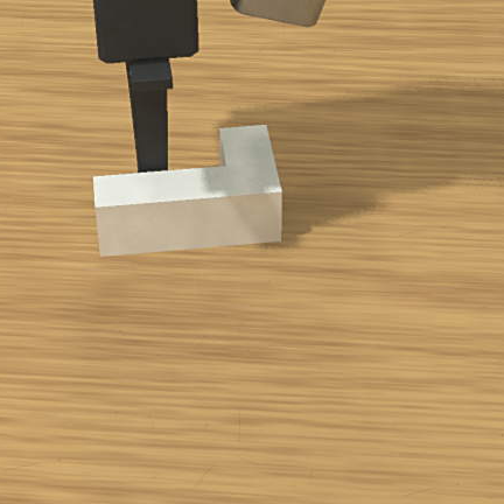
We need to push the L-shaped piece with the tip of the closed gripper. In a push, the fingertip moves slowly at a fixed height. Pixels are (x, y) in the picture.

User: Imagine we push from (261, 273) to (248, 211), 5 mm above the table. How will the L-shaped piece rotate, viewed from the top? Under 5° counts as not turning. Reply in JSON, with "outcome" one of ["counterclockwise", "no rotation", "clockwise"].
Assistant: {"outcome": "counterclockwise"}
